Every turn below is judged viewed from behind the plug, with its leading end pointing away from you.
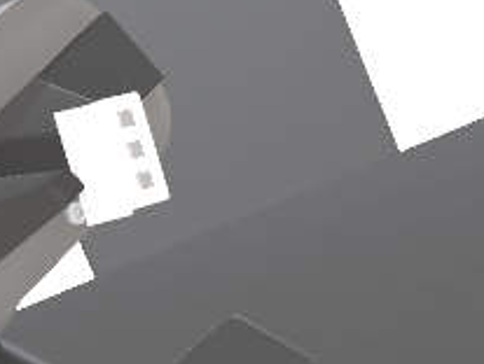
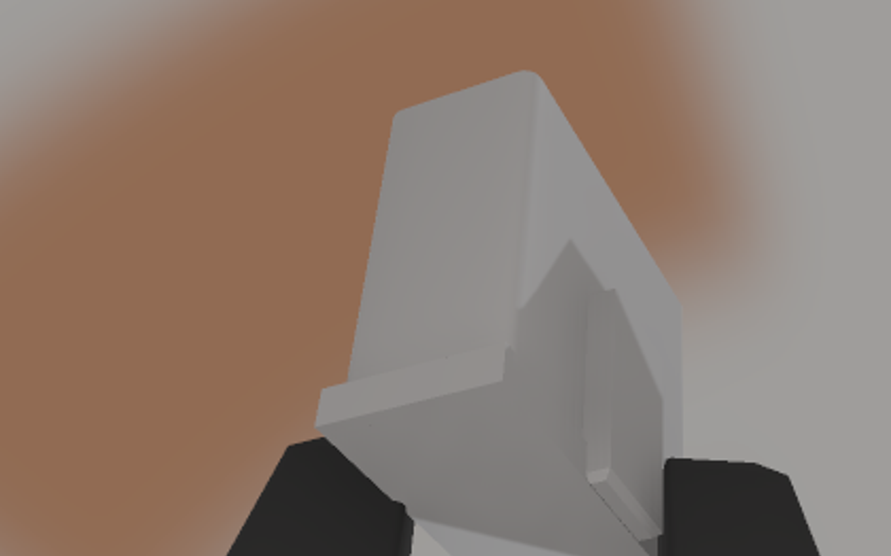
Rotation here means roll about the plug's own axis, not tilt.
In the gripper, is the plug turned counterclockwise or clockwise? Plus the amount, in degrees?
Counterclockwise, 28°
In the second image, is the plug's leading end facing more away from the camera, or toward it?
Away
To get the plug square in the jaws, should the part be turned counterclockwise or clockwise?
Clockwise
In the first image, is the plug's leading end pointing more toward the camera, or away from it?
Toward
